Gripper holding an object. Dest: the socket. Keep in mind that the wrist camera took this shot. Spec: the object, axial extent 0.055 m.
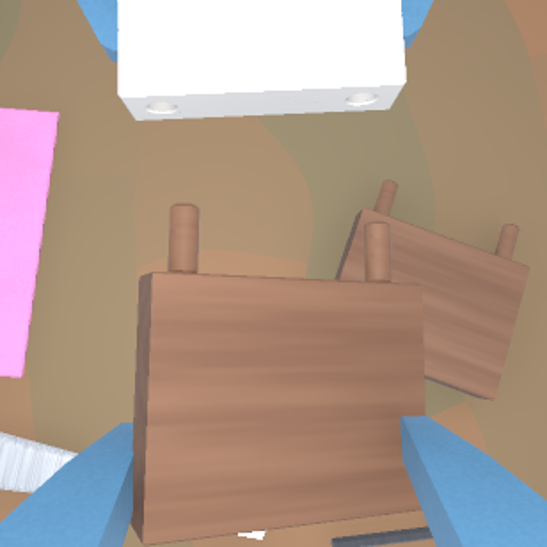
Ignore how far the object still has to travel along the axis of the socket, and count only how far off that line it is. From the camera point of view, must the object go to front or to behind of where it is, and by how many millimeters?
To behind, 4.2 mm
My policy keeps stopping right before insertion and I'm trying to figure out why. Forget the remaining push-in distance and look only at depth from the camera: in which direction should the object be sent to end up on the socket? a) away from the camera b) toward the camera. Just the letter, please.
a
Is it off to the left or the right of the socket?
right
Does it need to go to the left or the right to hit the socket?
left
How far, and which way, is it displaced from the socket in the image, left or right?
4.4 mm right
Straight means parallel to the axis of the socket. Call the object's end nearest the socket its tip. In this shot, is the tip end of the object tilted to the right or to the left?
It's tilted to the right.
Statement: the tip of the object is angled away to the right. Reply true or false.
true
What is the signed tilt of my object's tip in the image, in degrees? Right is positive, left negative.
3°
